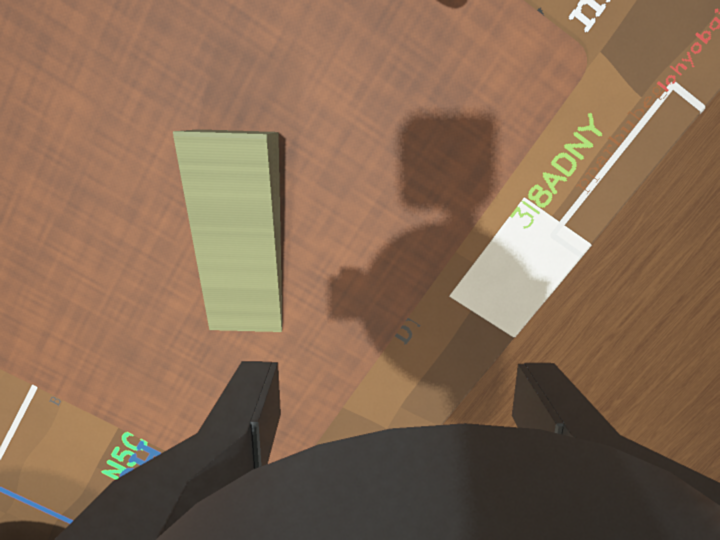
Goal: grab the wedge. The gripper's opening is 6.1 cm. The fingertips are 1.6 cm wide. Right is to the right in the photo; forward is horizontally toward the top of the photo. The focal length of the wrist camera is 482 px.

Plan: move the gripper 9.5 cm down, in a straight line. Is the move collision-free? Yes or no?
Yes

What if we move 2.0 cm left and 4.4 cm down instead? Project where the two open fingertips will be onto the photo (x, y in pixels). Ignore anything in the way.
[242, 319] and [417, 320]
